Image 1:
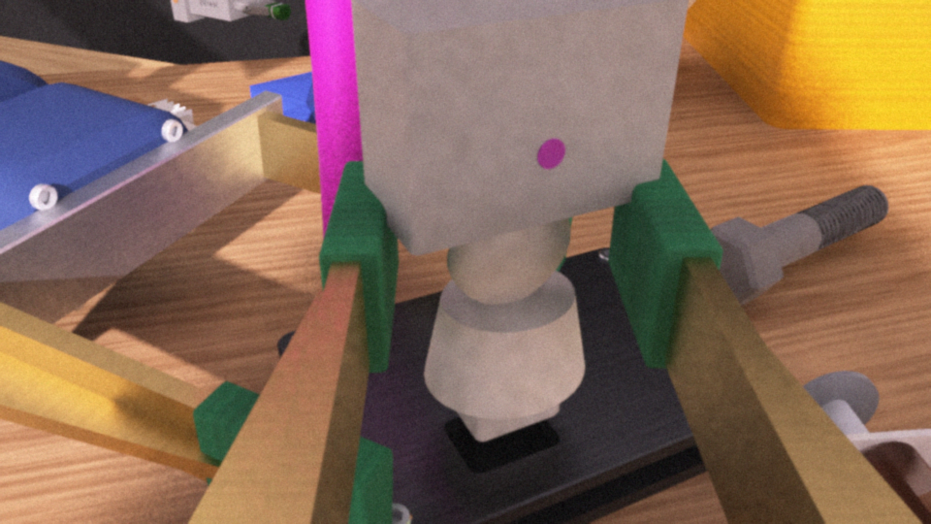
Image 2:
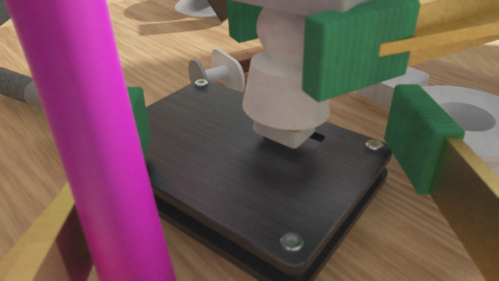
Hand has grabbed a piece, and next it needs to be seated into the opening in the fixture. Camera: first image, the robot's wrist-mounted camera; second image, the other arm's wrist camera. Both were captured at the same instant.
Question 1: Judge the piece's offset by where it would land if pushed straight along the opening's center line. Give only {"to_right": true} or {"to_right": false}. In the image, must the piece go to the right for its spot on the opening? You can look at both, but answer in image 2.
{"to_right": true}
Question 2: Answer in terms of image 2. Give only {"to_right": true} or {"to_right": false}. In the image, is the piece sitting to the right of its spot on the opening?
{"to_right": false}
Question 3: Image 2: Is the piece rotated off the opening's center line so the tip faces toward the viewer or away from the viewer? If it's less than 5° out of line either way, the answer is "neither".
neither
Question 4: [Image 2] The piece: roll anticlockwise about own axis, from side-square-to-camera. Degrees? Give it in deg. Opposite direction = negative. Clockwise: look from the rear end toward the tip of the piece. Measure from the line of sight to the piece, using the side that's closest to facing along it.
-32
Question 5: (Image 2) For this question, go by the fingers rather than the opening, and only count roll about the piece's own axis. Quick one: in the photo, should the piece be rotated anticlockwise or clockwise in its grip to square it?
It should be rotated clockwise in its grip.
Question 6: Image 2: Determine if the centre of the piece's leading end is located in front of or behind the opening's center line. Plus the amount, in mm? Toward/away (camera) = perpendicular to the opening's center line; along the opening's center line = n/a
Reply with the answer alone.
2 mm in front
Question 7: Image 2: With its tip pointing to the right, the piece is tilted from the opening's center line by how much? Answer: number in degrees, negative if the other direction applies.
0
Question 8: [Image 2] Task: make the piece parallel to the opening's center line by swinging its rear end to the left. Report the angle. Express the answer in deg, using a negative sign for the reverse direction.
0
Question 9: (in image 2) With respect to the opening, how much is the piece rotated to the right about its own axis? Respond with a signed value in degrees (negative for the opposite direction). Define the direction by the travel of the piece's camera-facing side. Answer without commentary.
0
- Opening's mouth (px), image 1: [501, 432]
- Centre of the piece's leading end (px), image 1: [503, 406]
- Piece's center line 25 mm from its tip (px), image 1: [508, 292]
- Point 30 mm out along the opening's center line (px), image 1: [508, 294]
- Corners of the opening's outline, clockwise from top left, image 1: [440, 423], [525, 394], [564, 442], [473, 476]
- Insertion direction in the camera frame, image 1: [-0.01, 0.84, 0.54]
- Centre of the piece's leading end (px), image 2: [284, 132]
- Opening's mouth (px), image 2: [293, 136]
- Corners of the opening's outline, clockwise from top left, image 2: [260, 137], [282, 119], [327, 136], [306, 155]
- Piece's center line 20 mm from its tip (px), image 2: [286, 76]
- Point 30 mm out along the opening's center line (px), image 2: [298, 52]
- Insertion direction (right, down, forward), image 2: [0.02, 0.82, 0.57]
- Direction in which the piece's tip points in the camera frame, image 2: [0.01, 0.82, 0.58]
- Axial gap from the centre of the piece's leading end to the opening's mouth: 3 mm
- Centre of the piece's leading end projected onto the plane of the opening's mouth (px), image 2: [283, 139]
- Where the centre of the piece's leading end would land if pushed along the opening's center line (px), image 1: [502, 418]
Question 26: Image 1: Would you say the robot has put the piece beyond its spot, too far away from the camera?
Yes
